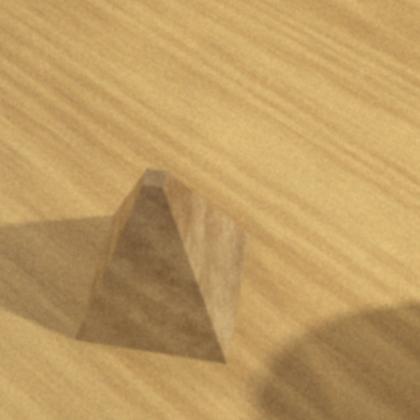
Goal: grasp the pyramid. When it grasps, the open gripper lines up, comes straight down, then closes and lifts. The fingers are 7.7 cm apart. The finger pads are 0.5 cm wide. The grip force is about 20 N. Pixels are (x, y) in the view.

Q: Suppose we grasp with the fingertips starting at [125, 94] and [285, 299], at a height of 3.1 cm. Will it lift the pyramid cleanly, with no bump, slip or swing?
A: No
